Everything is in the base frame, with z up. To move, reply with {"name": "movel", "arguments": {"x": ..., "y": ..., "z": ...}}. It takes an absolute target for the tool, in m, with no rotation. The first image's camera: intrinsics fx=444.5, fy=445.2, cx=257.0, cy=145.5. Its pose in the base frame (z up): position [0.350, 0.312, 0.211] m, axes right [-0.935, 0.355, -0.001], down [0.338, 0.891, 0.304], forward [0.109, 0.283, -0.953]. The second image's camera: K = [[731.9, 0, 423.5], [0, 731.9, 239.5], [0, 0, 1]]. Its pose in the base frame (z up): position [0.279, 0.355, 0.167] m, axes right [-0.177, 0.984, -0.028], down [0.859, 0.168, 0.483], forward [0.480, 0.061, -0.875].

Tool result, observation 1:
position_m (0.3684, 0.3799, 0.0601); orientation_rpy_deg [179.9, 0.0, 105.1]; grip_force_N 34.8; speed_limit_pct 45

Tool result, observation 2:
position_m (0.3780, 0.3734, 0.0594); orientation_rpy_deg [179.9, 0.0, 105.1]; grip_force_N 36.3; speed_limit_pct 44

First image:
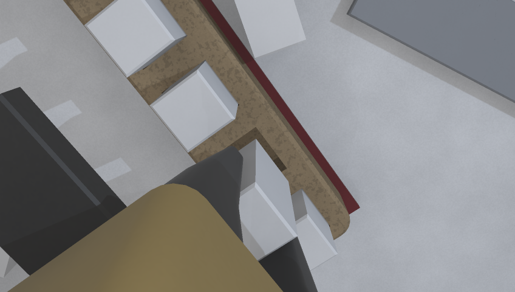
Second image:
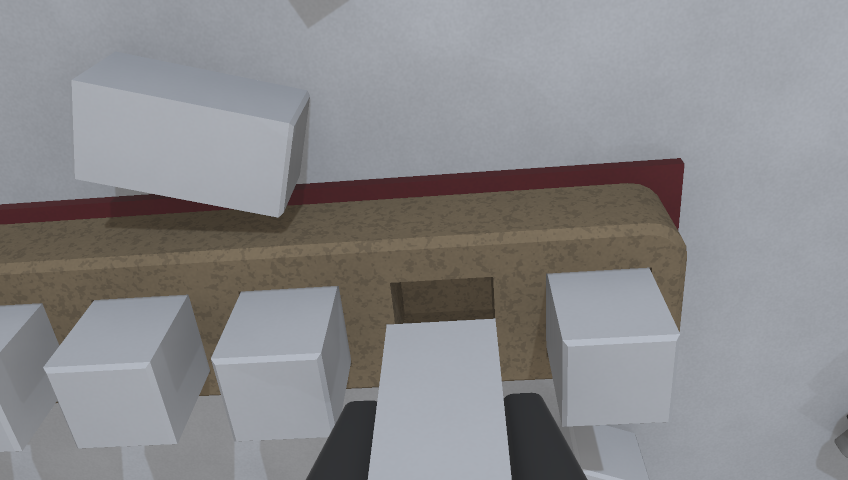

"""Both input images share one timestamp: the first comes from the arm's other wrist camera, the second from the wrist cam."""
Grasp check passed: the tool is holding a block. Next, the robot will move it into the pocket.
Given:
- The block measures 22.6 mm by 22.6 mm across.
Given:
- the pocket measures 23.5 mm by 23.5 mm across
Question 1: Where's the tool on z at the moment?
0.0594 m
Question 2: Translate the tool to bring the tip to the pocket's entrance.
{"name": "movel", "arguments": {"x": 0.3783, "y": 0.3735, "z": 0.0442}}
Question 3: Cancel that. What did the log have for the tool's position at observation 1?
(0.3684, 0.3799, 0.0601)
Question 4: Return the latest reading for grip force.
36.3 N
